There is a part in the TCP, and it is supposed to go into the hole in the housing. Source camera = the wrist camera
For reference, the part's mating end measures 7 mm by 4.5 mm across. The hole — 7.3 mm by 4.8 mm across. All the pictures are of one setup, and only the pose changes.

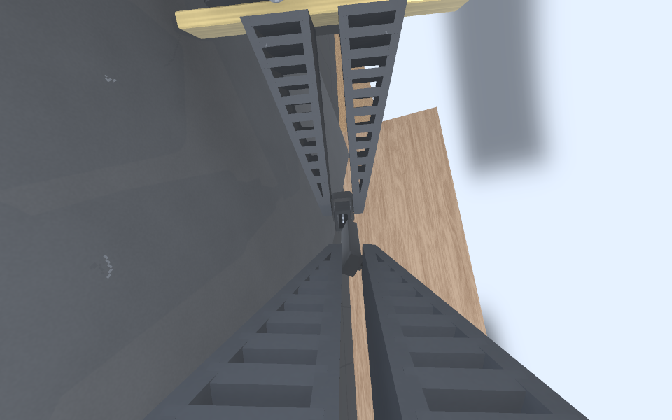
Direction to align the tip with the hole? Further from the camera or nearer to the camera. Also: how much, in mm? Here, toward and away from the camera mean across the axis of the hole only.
further, 2 mm

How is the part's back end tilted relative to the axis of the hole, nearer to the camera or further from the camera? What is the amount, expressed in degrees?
further, 2°

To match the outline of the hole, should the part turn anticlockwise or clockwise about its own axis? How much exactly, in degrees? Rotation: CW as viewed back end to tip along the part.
anticlockwise, 30°

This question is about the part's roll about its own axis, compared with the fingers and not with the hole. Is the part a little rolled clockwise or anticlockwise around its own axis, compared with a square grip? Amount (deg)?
clockwise, 24°

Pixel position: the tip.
[348, 227]

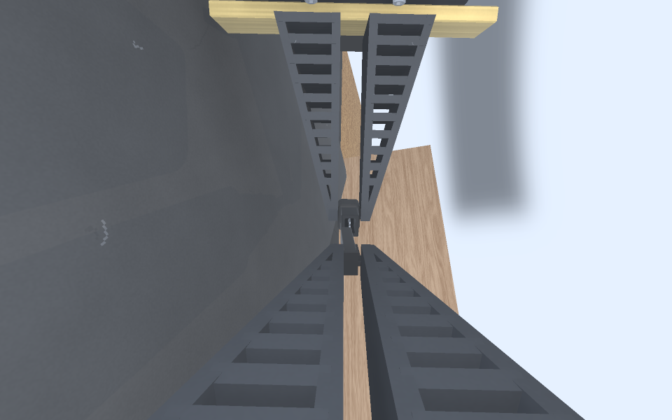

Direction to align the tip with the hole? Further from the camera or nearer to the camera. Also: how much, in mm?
nearer, 1 mm

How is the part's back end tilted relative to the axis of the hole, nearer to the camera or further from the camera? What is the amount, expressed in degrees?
0°

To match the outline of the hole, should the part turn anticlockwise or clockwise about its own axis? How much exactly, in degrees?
0°

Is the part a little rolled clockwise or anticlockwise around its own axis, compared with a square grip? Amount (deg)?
0°

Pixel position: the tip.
[345, 234]

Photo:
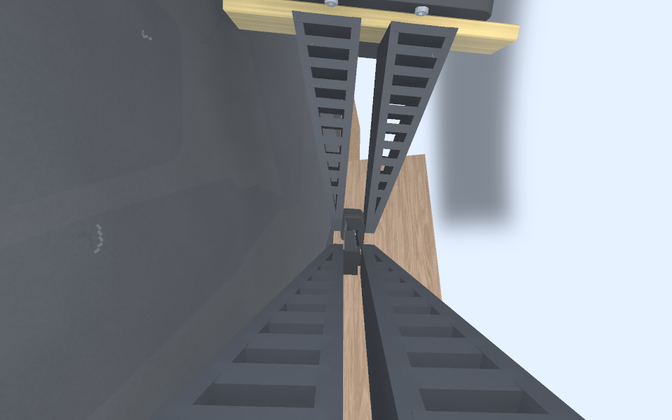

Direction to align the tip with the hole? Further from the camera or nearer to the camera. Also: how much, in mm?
further, 1 mm

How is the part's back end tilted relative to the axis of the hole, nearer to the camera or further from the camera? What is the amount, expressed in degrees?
nearer, 4°

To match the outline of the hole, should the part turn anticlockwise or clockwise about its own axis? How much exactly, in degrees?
clockwise, 4°

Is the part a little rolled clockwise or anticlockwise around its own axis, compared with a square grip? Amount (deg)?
0°

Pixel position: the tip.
[349, 238]
